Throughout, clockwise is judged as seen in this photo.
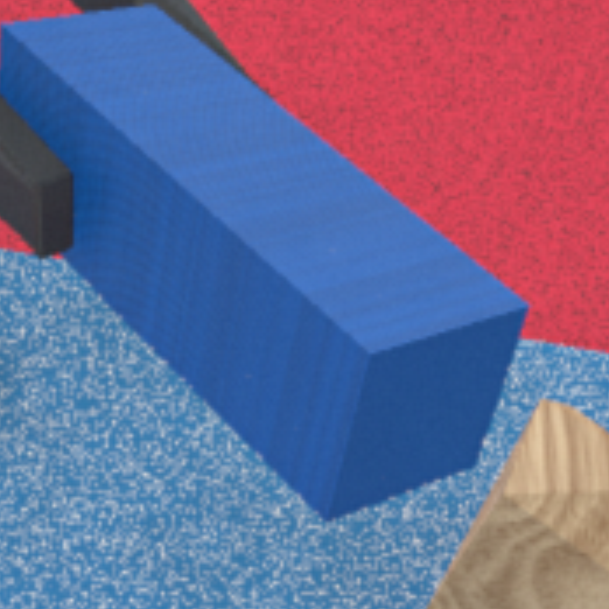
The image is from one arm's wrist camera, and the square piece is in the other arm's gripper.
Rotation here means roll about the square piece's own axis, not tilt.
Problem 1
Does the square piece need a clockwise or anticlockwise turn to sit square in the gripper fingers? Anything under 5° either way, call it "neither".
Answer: Anticlockwise
